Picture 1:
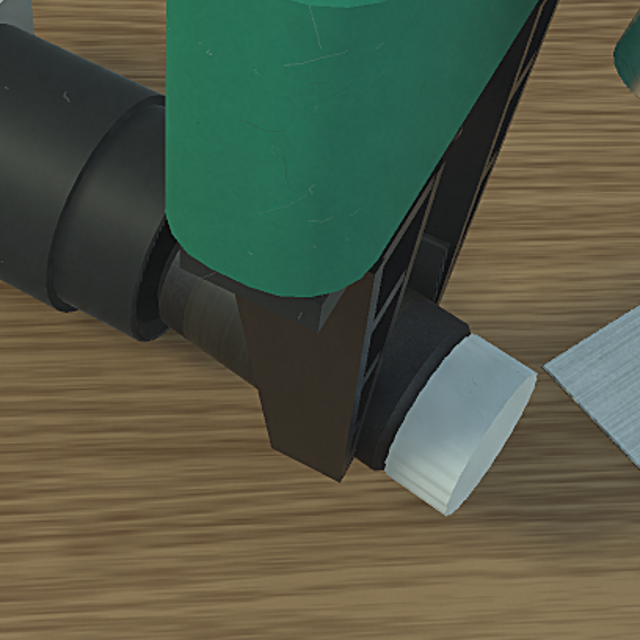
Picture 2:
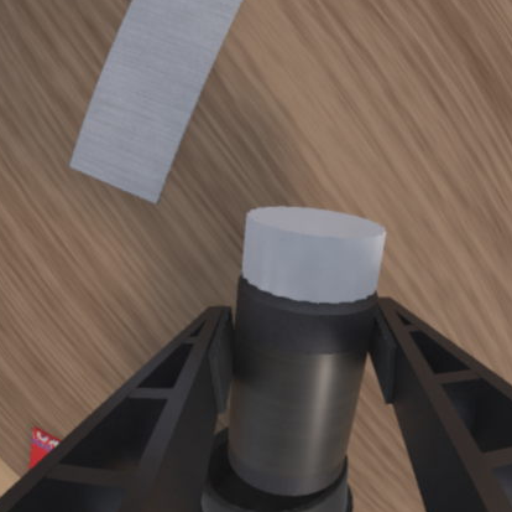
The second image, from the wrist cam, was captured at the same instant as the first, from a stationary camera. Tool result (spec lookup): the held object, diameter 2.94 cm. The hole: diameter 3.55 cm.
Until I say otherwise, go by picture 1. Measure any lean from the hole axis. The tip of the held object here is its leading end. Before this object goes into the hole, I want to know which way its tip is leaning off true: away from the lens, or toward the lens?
Away from the lens
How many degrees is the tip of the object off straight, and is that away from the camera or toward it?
5°, away from the camera
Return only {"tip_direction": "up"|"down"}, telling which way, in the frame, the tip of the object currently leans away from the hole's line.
{"tip_direction": "up"}
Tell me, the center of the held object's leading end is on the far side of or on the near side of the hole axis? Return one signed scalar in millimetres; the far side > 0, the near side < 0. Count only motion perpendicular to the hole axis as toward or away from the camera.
-6
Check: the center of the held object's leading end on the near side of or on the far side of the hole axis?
near side
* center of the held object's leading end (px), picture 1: (202, 251)
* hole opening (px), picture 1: (193, 242)
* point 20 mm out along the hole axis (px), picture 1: (285, 288)
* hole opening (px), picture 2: (270, 459)
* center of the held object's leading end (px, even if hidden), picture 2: (285, 459)
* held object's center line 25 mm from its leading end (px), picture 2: (296, 380)
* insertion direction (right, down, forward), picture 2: [0.03, 0.97, 0.24]
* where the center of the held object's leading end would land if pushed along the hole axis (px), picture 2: (286, 471)
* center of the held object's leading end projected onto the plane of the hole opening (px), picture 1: (182, 240)
